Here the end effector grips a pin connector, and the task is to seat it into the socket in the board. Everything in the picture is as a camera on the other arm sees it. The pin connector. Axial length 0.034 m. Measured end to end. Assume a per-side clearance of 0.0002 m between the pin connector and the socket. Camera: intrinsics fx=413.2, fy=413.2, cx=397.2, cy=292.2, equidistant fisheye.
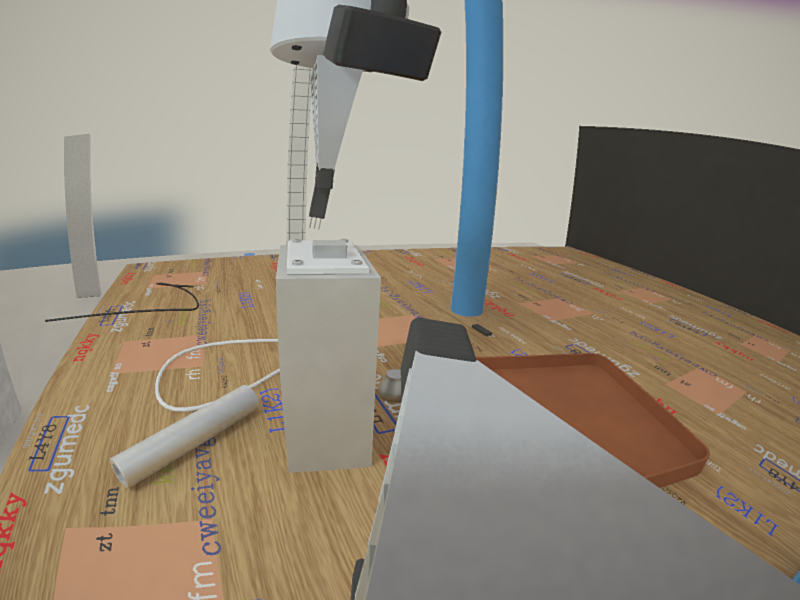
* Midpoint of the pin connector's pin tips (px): (314, 228)
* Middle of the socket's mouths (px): (329, 242)
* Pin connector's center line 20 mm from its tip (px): (321, 193)
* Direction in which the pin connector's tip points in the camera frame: [-0.25, 0.90, 0.36]
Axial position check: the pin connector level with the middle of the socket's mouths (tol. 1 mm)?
No
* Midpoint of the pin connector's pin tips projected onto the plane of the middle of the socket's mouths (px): (314, 240)
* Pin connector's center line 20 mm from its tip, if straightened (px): (315, 192)
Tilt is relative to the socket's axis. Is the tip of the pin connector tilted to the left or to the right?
The tip is tilted to the left.
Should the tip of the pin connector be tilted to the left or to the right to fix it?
The tip should be tilted to the right.
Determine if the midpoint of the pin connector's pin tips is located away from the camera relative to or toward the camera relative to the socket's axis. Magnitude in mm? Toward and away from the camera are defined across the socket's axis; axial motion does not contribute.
Can't tell exactly from this view: somewhere between 6.0 mm toward and 6.0 mm away. A closer look or another angle would help.
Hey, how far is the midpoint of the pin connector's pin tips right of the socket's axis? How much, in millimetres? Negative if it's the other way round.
-8.5
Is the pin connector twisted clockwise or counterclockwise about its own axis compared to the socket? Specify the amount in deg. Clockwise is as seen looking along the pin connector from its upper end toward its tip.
Hard to tell from this view: probably between 31° clockwise and 14° counterclockwise. A closer look or another angle would help.
